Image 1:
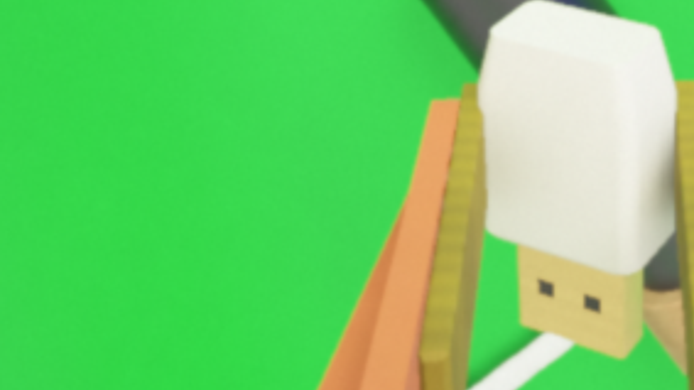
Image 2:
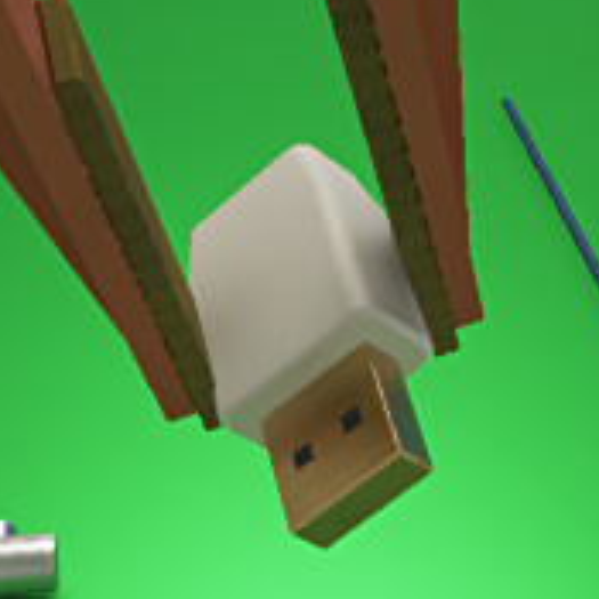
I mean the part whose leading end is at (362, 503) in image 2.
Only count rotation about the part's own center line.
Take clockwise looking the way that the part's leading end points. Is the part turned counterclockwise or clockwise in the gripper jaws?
clockwise
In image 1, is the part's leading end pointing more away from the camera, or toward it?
away
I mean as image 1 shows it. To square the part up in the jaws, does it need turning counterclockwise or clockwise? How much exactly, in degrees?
counterclockwise, 29 degrees
